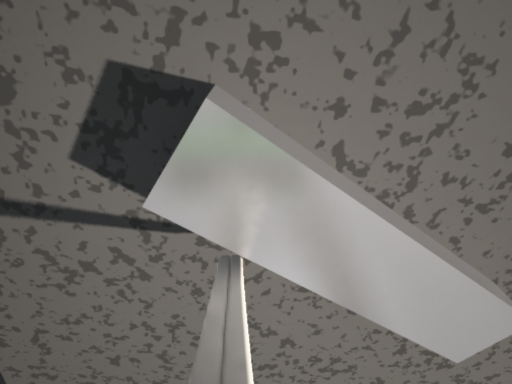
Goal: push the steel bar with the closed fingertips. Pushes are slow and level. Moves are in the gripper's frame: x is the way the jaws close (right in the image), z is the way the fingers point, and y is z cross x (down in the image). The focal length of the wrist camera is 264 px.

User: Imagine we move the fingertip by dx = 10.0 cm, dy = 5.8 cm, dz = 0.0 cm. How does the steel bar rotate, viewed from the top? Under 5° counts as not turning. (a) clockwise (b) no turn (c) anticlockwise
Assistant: b
